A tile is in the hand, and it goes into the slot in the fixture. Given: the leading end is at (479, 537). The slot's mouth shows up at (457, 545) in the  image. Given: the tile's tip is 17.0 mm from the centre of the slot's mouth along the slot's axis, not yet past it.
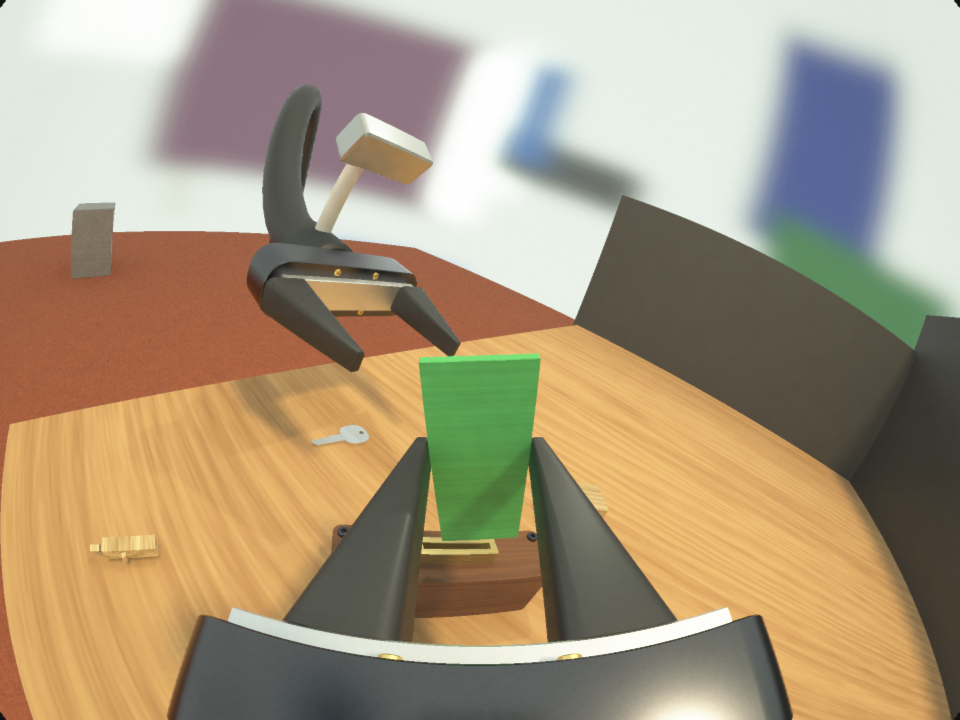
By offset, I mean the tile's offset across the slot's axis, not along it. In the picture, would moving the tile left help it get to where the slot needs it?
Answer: Yes
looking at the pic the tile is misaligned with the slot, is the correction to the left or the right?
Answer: to the left
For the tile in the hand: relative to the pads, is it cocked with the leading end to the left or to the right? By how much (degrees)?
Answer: 0°
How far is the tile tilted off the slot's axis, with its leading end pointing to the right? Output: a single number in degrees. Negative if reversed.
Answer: +14
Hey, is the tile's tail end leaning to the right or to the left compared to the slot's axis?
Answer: Left
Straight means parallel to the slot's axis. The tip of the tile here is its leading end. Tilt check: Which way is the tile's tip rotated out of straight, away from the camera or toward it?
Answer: The tip is rotated 16° away from the camera.
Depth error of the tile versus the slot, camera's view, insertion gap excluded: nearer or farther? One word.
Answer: nearer
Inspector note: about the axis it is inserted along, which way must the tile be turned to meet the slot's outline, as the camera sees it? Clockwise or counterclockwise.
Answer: counterclockwise
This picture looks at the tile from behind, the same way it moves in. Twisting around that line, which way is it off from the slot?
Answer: Clockwise.
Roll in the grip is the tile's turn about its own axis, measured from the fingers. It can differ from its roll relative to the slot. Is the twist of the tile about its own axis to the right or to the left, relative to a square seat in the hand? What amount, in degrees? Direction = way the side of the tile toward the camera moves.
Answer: Right, 4°
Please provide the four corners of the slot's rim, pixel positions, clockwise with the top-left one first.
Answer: (422, 542), (489, 542), (491, 548), (424, 548)
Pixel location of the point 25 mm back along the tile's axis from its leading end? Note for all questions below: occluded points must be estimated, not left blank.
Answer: (479, 505)
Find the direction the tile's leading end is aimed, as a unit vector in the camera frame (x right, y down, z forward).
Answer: [0.00, 0.85, 0.53]
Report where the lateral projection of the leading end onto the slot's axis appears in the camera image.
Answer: (468, 524)
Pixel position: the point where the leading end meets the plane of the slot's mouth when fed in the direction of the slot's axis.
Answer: (468, 558)
